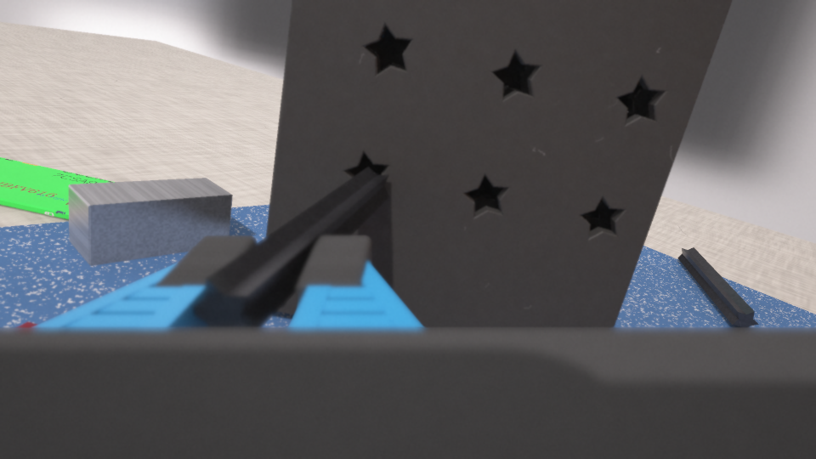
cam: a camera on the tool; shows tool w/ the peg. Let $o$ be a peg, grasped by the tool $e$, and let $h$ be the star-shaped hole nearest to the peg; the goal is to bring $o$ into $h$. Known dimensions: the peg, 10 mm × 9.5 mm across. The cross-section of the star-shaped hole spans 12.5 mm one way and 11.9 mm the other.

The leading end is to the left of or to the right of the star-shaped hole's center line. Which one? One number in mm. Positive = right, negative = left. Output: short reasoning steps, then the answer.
Leading end at (374, 185), star-shaped hole at (367, 175)
Gap along the axis ≈ 1.2 mm
Pushed straight in, it lands at (374, 183)
Its miss has a component of 7.0 px right
Scale that way ≈ 3.62 px/mm
Offset = 7.0 / 3.62 = 1.9 mm
Final answer: 1.9

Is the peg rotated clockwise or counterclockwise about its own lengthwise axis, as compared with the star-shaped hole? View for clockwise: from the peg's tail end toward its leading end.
counterclockwise

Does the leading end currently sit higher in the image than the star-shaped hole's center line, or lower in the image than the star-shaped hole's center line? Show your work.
Leading end at (374, 185), star-shaped hole at (367, 175)
Gap along the axis ≈ 1.2 mm
Pushed straight in, it lands at (374, 183)
Its miss has a component of 8.1 px toward the bottom of the picture
Scale that way ≈ 3.53 px/mm
Offset = 8.1 / 3.53 = 2.3 mm
Final answer: lower

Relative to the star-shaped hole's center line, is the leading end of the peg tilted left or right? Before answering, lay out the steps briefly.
Leading end at (374, 185)
50 mm back along its center line: (305, 242)
If it were straight, that would be at (358, 253)
The difference has a component of 53.9 px left
At about 5.32 px/mm, that's 53.9 / 5.32 = 10.1 mm
Its tail end leans asin(10.1 / 50) = 12° that way, so its leading end points right
Final answer: right

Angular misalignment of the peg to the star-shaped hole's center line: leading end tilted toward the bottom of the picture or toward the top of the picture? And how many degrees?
2 degrees down

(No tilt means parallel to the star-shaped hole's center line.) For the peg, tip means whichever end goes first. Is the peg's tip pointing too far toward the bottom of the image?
Yes

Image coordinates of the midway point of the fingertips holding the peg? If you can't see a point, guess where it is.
(288, 253)

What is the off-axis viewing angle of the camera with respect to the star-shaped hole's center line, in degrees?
15

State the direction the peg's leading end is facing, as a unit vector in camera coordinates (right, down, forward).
[0.20, -0.29, 0.93]

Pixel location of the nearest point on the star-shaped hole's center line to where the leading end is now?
(367, 176)
